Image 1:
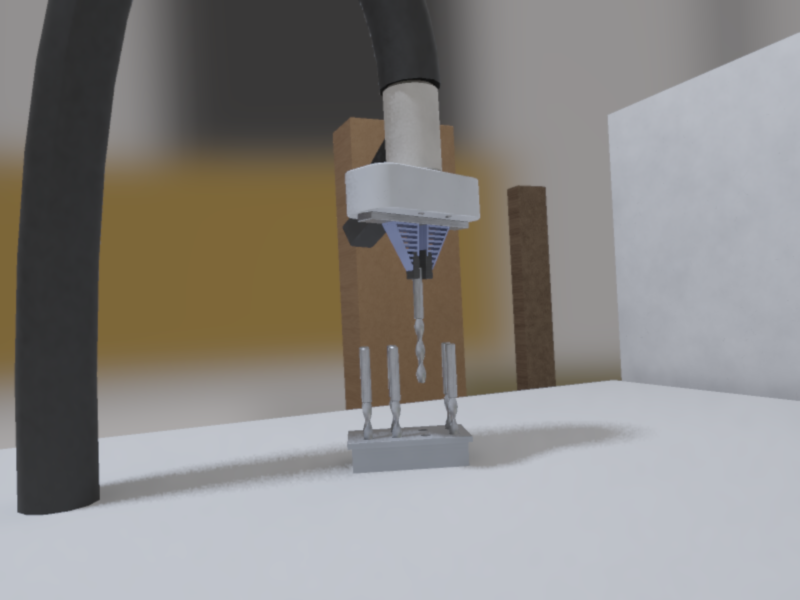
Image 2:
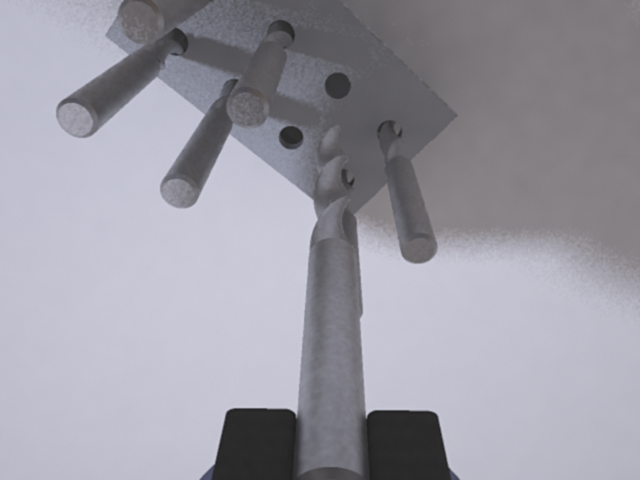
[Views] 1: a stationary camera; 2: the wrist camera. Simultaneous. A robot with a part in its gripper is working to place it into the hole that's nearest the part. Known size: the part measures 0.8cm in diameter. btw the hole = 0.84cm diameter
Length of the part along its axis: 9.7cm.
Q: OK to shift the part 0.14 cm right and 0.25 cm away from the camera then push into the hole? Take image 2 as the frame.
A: Not yet. That move goes the wrong way. Shift the part 0.14 cm right and 0.25 cm toward the camera. Then slide it straight in.
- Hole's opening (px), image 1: [422, 430]
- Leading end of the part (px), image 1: [421, 382]
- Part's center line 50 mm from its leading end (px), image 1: [419, 323]
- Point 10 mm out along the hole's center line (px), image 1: [422, 418]
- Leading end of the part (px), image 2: [333, 139]
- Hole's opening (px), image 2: [337, 85]
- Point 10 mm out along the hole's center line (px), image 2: [337, 94]
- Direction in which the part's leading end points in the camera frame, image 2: [0.02, -0.53, 0.85]
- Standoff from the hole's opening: 4.05 cm
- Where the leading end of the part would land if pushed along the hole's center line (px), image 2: [333, 93]
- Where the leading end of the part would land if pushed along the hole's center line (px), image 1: [423, 430]
